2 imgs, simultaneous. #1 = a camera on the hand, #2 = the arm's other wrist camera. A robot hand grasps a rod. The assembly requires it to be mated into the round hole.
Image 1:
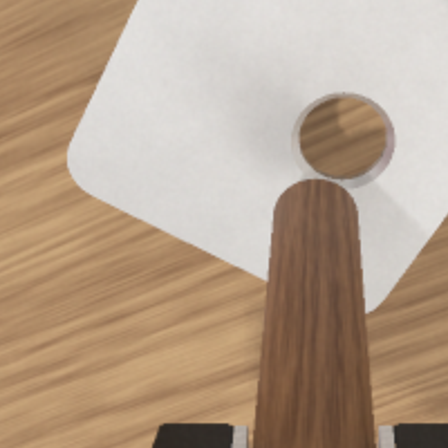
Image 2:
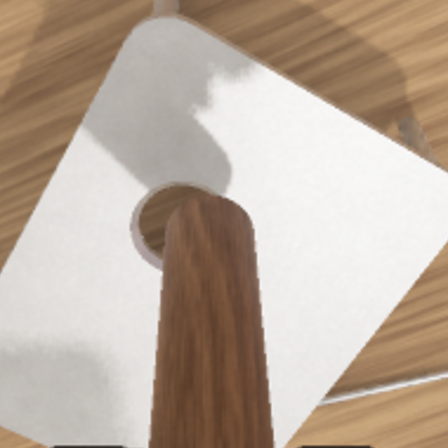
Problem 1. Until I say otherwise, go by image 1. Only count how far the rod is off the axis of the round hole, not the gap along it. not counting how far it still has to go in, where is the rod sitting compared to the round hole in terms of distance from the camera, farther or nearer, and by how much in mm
farther, 7.7 mm
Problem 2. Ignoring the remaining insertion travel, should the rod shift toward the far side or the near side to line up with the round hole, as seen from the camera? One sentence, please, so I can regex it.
It should shift toward the near side.
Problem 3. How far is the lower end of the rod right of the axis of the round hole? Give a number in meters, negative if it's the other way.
-0.0060
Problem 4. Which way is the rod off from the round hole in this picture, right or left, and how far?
Left, 6.0 mm
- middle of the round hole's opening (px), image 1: [343, 142]
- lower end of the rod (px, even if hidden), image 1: [315, 213]
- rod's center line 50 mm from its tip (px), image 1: [314, 365]
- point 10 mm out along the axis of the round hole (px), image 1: [344, 162]
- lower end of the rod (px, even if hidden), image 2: [209, 231]
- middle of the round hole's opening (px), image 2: [182, 229]
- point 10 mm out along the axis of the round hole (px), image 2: [181, 252]
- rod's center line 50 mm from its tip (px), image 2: [211, 387]
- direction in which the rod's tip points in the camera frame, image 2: [-0.01, -0.52, 0.86]
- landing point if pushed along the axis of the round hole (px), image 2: [210, 194]
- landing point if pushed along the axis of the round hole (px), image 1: [315, 177]
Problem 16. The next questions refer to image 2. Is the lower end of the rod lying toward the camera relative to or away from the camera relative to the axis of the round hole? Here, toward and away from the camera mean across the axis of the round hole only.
toward
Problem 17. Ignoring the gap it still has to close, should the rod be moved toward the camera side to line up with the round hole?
No
